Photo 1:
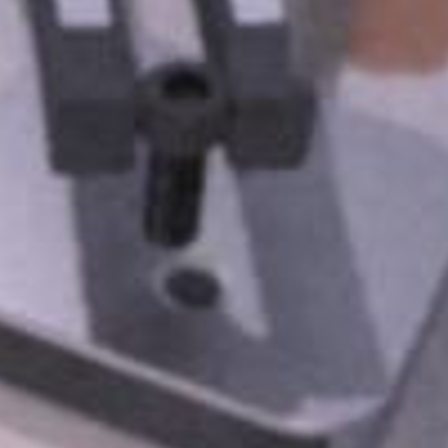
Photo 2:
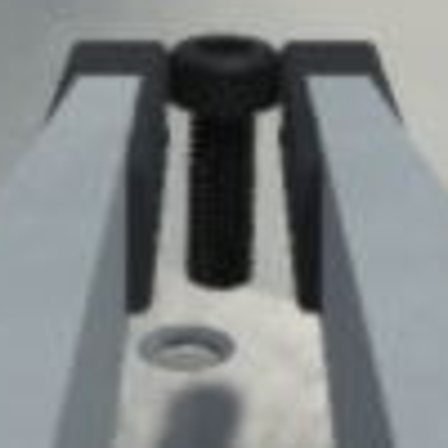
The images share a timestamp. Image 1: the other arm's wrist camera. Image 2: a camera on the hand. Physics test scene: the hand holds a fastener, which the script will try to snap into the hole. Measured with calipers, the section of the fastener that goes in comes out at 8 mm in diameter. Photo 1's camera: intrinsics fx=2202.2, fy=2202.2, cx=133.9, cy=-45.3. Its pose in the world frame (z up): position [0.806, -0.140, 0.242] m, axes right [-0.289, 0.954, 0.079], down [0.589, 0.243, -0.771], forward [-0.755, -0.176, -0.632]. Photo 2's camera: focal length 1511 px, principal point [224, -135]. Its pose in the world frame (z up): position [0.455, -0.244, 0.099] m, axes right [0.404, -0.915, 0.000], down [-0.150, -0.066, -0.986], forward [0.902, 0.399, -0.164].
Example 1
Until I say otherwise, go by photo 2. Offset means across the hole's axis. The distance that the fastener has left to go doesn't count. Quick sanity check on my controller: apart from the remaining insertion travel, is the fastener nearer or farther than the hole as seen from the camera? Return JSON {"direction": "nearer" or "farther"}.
{"direction": "nearer"}
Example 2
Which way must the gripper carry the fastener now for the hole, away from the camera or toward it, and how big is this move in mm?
Away from the camera, 1.4 mm.
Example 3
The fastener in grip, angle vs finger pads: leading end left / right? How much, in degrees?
left, 1°
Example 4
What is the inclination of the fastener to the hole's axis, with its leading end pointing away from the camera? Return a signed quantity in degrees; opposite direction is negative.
-1
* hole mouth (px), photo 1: [194, 282]
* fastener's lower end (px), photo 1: [171, 230]
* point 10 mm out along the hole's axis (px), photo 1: [201, 232]
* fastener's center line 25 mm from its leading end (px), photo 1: [185, 97]
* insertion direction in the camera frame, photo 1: [-0.08, 0.77, 0.63]
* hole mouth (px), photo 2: [185, 347]
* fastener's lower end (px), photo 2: [219, 277]
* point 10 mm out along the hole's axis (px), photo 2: [185, 264]
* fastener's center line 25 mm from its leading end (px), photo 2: [224, 61]
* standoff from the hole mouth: 9.1 mm
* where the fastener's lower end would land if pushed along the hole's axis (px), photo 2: [219, 352]
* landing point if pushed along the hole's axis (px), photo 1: [165, 276]
